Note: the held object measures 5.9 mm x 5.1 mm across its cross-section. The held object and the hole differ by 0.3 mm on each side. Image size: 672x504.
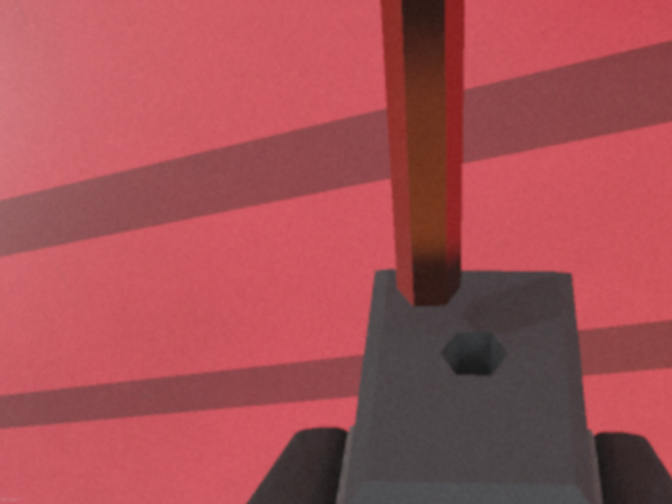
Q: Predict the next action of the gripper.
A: Roll the held object 4° clockwise, as seen from its back end. Move the held object 0.42 cm to the right and 0.25 cm toward the viewer. Then guide it straight in.

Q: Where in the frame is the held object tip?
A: (429, 290)

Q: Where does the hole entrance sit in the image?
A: (474, 353)

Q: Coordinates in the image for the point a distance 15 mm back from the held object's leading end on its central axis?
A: (426, 151)

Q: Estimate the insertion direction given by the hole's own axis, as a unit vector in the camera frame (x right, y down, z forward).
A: [-0.01, 0.68, 0.73]

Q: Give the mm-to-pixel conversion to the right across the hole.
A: 10.5

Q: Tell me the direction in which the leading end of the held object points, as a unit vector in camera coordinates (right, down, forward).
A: [-0.02, 0.67, 0.74]

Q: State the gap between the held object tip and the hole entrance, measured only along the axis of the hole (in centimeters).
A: 0.59

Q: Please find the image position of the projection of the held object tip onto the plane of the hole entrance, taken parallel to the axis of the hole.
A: (430, 334)

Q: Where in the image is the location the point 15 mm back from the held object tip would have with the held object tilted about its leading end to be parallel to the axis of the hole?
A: (424, 150)

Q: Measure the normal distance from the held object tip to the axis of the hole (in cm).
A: 0.49
